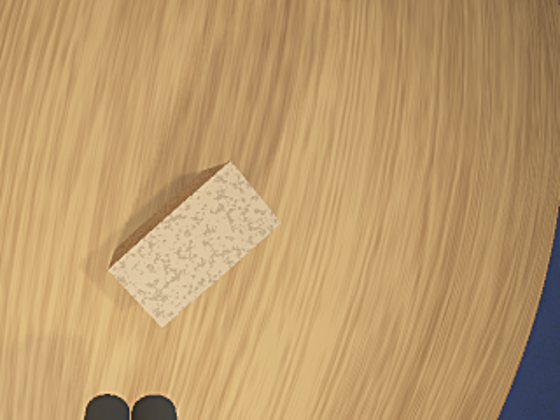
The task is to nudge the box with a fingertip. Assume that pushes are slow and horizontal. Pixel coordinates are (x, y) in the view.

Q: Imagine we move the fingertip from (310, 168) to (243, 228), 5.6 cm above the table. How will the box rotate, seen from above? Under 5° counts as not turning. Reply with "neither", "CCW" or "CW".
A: CW
